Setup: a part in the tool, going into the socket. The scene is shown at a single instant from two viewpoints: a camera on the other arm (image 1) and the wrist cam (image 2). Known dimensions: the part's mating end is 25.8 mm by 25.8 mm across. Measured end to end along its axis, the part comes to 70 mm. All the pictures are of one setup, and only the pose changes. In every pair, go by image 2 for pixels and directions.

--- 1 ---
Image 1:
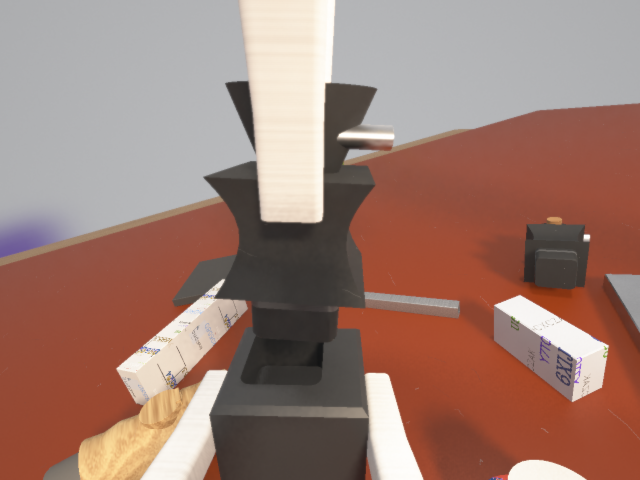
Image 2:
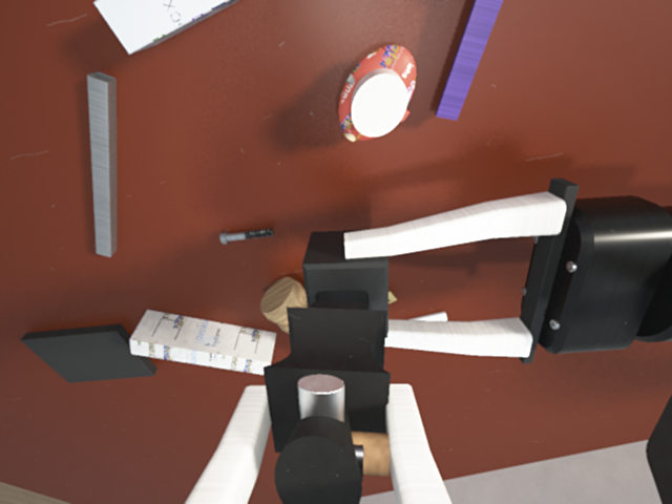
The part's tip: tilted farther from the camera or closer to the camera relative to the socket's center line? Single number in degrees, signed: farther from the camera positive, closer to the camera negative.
1.7

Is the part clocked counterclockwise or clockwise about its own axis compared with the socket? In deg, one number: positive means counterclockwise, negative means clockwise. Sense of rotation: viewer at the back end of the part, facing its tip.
-2.4

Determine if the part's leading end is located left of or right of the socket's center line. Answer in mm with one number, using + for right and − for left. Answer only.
-0.8

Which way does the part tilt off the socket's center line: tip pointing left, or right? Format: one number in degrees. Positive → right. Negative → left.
2.6

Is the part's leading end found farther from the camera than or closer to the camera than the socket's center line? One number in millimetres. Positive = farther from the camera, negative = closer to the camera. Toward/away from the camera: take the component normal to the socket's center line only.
-5.3

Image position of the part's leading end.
[340, 324]

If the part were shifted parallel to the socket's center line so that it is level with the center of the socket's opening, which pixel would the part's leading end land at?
[341, 303]

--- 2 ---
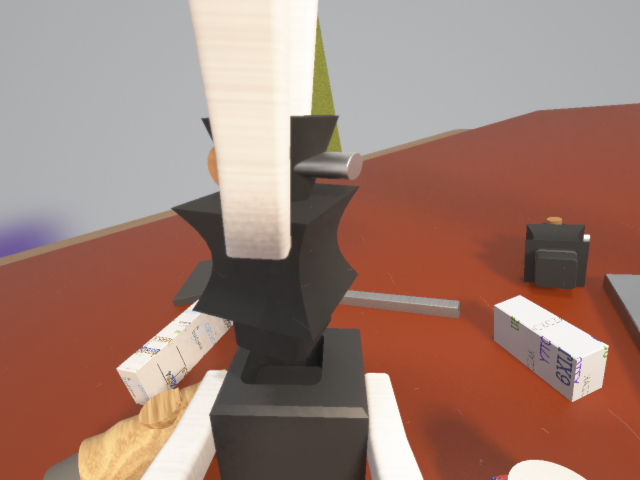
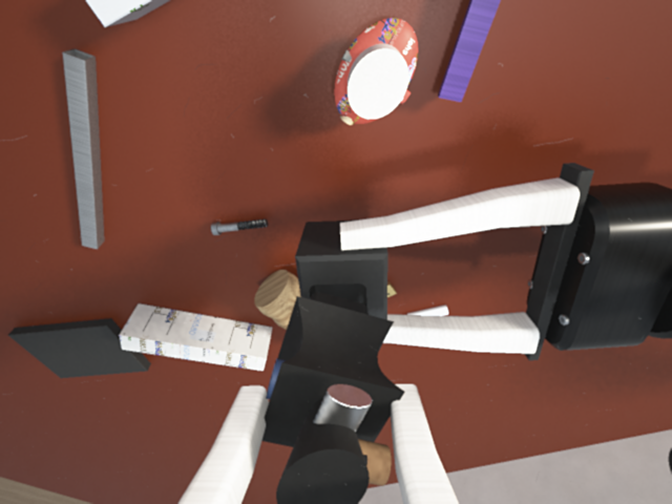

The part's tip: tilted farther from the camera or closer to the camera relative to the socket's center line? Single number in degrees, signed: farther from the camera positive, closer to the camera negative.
-1.1

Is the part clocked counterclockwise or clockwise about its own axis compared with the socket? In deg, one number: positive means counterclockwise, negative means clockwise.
-20.8

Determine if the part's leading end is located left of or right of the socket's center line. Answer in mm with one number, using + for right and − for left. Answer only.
-2.2

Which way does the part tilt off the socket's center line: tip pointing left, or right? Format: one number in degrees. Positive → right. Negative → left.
-0.8

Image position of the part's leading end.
[333, 318]

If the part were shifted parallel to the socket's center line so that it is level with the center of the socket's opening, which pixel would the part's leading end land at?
[334, 307]
